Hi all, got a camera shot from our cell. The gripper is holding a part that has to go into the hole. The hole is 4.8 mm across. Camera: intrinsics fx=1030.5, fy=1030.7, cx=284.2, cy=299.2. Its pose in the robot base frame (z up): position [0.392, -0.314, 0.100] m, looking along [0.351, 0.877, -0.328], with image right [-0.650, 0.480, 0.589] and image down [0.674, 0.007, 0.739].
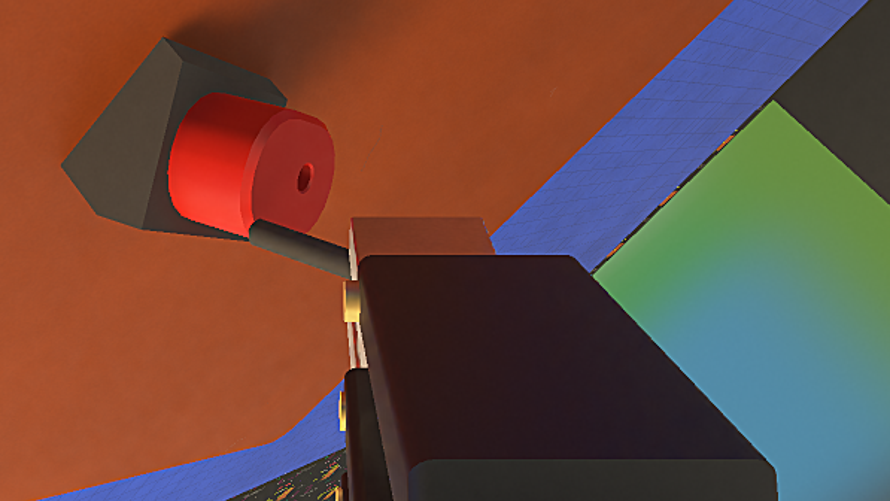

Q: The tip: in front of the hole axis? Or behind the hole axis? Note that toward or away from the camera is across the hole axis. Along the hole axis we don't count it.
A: in front

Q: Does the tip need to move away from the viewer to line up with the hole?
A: yes

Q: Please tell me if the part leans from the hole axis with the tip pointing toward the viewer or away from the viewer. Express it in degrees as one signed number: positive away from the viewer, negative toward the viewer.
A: -1

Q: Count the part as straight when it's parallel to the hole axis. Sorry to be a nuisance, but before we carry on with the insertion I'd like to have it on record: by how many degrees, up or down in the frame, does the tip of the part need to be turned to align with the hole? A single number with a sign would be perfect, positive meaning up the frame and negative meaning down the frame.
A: -2°

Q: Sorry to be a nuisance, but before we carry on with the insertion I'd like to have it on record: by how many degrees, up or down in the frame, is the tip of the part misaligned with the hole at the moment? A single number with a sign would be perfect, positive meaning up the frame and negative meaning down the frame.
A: +2°

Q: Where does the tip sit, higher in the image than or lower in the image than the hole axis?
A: lower

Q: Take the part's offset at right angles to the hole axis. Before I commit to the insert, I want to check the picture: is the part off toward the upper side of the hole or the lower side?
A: It's off toward the lower side in the picture.

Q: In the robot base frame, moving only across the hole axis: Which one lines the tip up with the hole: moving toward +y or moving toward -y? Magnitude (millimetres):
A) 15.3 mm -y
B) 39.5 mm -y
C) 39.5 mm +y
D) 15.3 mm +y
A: D

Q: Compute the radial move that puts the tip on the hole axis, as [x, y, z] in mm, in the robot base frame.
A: [-8.8, 15.3, -5.3]

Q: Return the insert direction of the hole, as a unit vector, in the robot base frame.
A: [0.52, 0.00, -0.86]

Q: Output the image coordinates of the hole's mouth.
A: [305, 178]

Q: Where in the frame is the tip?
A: [253, 230]

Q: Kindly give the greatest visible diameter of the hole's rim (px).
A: 27

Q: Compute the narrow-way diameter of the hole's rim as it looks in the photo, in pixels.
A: 13

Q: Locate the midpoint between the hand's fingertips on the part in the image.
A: [412, 269]

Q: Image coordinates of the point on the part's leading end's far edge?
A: [257, 231]

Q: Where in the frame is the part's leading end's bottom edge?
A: [250, 239]

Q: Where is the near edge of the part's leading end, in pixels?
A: [248, 229]

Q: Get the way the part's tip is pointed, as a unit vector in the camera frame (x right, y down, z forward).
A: [-0.84, -0.32, 0.44]

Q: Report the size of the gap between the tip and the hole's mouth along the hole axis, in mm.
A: 1.3

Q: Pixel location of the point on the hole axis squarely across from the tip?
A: [311, 180]

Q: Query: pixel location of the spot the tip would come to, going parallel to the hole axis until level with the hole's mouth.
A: [246, 228]
